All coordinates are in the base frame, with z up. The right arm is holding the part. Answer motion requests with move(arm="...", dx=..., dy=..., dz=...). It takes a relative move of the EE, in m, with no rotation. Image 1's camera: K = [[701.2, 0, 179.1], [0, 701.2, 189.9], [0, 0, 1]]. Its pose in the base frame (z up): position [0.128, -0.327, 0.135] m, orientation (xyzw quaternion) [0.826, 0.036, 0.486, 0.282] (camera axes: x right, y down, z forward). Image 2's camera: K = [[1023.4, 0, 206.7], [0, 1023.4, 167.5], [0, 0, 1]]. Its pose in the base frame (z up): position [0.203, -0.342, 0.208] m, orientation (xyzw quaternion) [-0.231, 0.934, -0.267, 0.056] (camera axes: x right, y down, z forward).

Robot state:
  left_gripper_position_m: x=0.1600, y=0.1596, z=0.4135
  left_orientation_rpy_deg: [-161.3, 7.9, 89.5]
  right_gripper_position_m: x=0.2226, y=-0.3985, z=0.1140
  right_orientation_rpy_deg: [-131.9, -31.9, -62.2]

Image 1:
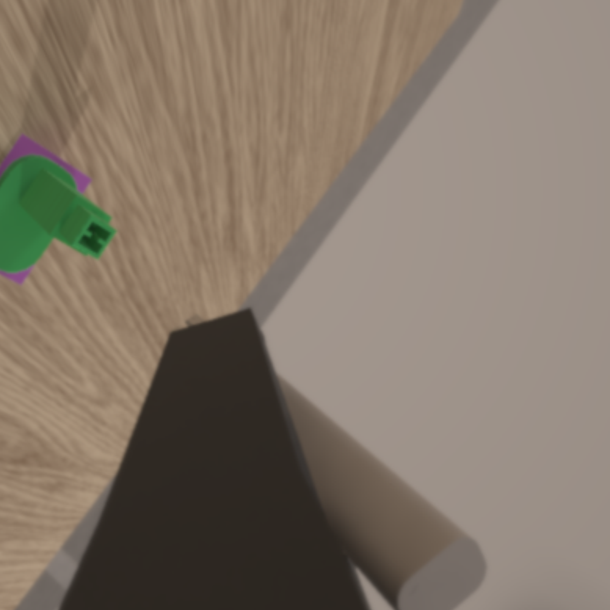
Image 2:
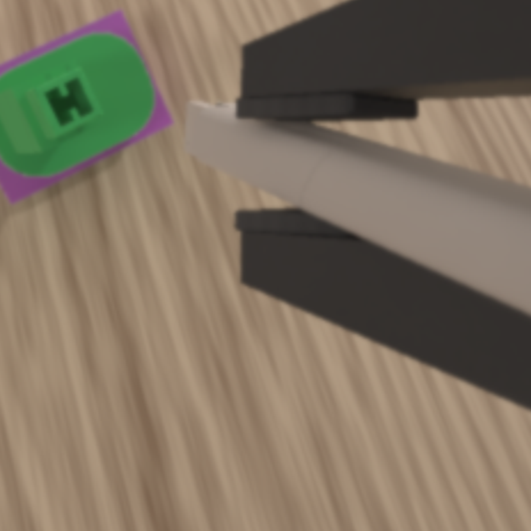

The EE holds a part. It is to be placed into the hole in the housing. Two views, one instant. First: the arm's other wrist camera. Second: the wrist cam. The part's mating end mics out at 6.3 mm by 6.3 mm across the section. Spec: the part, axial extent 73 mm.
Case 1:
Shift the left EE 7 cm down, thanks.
move(arm="left", dx=0.0000, dy=0.0000, dz=-0.0700)
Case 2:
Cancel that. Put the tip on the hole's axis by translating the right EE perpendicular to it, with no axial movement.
move(arm="right", dx=0.0056, dy=-0.0025, dz=0.0045)
